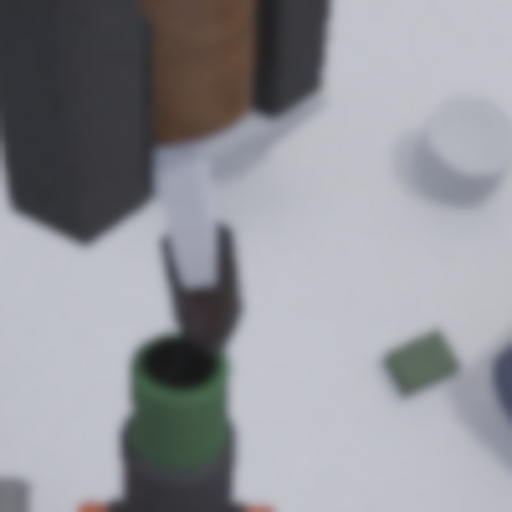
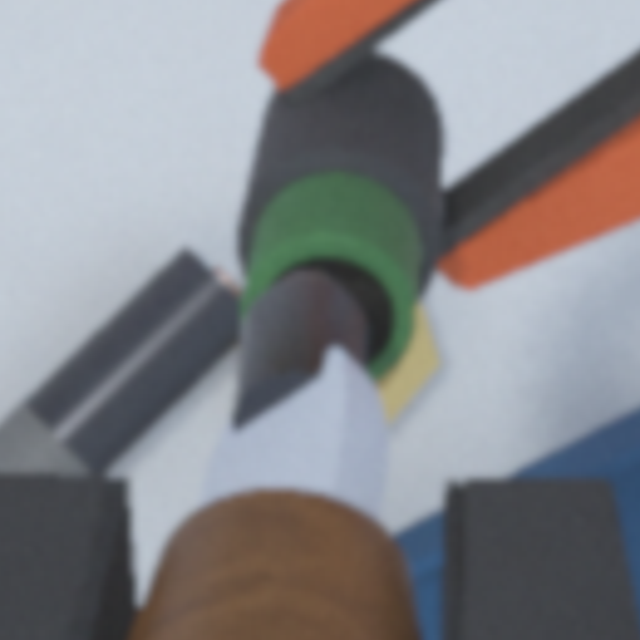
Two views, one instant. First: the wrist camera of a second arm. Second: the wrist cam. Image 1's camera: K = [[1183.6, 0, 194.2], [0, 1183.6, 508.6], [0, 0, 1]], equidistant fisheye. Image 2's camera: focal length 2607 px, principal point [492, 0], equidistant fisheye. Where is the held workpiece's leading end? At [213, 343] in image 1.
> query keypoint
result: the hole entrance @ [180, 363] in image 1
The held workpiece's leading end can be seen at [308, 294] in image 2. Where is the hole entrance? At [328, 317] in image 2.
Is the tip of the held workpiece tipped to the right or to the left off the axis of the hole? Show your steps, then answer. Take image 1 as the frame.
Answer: Tip at [213, 343]
30 mm back along its center line: [175, 106]
If it were straight, that would be at [224, 123]
The difference has a component of 50.5 px to the left
At about 10.13 px/mm, that's 50.5 / 10.13 = 5.0 mm
Its tail end leans asin(5.0 / 30) = 10° that way, so its tip points to the right
Final answer: right
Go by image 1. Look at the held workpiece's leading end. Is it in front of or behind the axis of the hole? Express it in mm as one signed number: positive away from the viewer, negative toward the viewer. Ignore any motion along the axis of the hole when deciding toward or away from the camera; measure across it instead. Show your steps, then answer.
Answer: Image 1: tip at [213, 343], hole at [180, 363]
Image 2: tip at [308, 294], hole at [328, 317]
Let g be the gap along the axis, d the offset away from image 1's camera, and s the offset to the right in image 1
s ≈ 3.8 mm
In image 1 it looks 2.3 mm out along the axis: 0.71 g + 0.7 d - 0.01 s = 2.3
In image 2 it looks -1.5 mm across the axis (right is positive): -0.7 d - 0.72 s = -1.5
Solving: g = 5.0 mm, d = -1.8 mm
Final answer: -1.8
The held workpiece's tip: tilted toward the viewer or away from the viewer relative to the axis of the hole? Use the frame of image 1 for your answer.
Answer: toward
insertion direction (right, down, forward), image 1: [-0.03, 0.62, 0.78]
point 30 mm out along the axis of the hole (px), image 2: [301, 525]
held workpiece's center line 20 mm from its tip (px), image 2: [292, 484]
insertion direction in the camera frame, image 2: [0.00, -0.30, 0.95]
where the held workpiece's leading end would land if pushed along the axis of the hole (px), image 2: [313, 264]
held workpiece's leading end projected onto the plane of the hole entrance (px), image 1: [212, 374]
